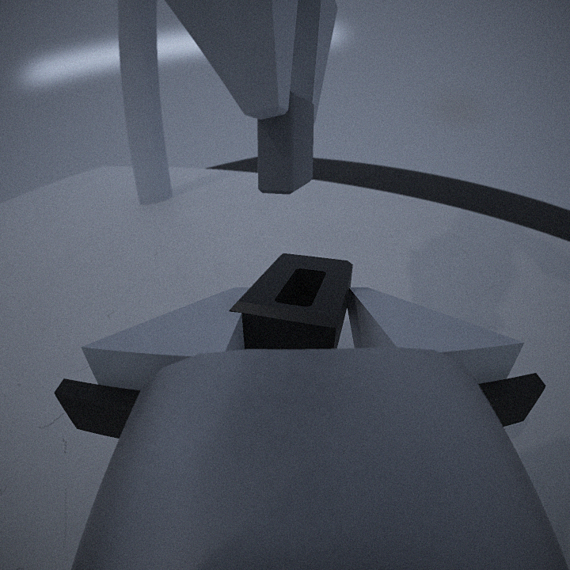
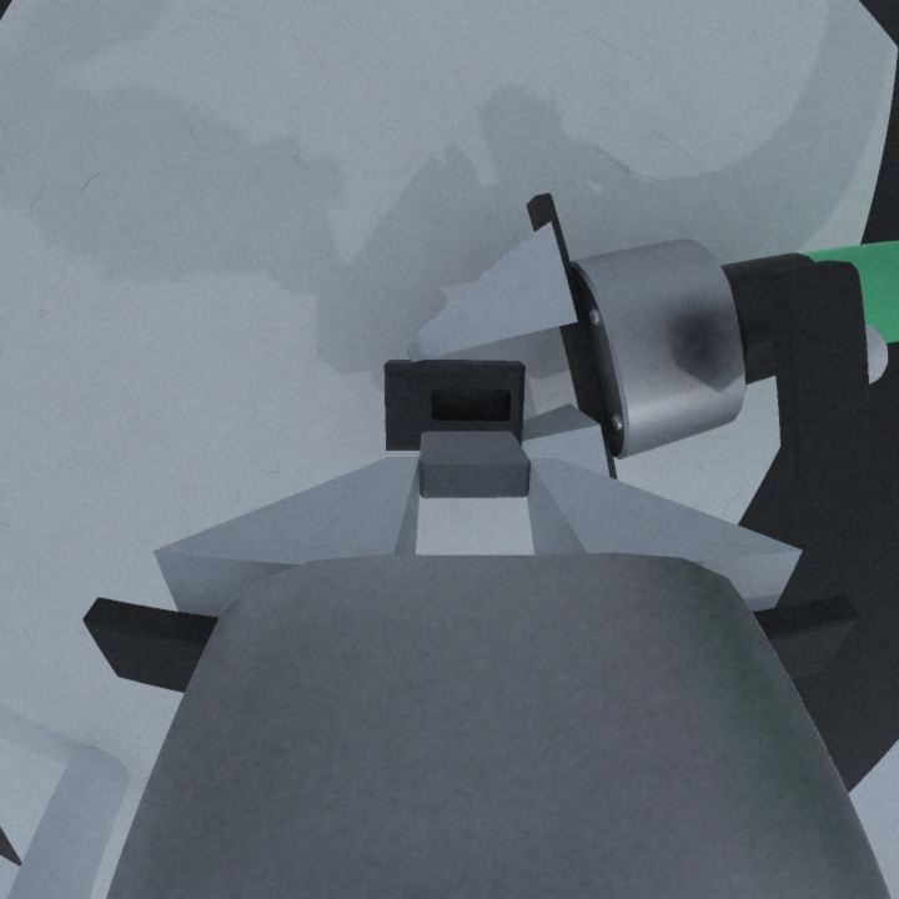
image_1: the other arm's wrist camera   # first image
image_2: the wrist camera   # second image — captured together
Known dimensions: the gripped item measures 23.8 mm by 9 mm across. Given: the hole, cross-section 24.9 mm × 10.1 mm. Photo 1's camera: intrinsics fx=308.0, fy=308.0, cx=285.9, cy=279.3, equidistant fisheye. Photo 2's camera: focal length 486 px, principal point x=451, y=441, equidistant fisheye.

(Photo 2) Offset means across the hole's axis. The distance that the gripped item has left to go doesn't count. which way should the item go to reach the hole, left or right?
right
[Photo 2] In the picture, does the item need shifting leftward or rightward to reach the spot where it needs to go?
It needs shifting rightward.
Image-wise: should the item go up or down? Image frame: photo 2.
Up
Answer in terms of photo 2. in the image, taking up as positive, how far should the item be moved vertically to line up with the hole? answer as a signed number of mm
+5.5 mm
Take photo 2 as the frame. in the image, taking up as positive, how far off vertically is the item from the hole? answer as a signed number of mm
-5.5 mm
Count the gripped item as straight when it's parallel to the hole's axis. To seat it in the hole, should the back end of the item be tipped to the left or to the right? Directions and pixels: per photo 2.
left
